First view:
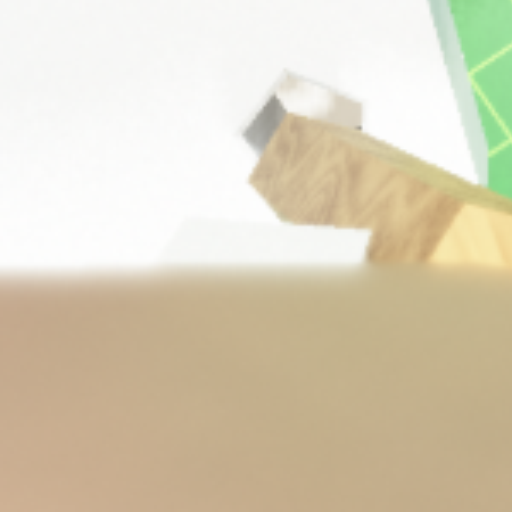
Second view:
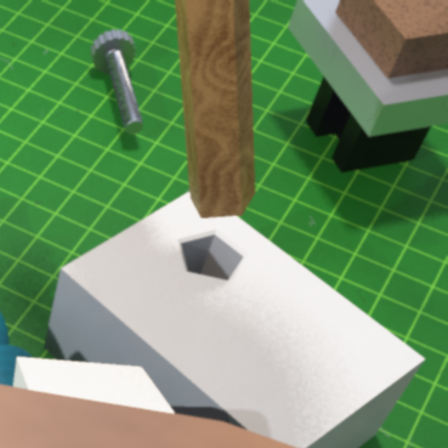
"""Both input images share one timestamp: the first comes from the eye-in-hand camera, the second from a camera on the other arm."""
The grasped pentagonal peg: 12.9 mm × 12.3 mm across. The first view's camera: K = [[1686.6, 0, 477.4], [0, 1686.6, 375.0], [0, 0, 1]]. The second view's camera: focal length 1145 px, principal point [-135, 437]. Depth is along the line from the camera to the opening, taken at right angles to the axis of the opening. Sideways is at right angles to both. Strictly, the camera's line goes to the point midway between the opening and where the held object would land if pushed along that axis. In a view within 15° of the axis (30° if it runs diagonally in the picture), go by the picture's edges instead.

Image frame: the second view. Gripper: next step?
Swing the grasped pentagonal peg's back end 18.5 degrees to the right and 4.0 degrees toward the viewer, pivoting on its tip. Twist it 4.3 degrees clockwise, as seen from its back end. Shift the grasped pentagonal peg 1.8 mm to the right and 1.1 mm toward the viewer. Then guide it straight in.
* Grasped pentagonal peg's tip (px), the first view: [313, 175]
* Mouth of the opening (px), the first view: [307, 140]
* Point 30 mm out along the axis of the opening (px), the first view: [273, 233]
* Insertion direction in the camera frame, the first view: [0.01, -0.41, 0.91]
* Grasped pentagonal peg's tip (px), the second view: [222, 201]
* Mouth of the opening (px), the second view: [211, 254]
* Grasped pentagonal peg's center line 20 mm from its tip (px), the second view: [217, 115]
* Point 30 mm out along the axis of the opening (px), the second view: [252, 145]
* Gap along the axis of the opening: 13.8 mm
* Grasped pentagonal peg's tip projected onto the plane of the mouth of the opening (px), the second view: [205, 248]
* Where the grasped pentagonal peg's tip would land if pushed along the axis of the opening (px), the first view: [326, 137]
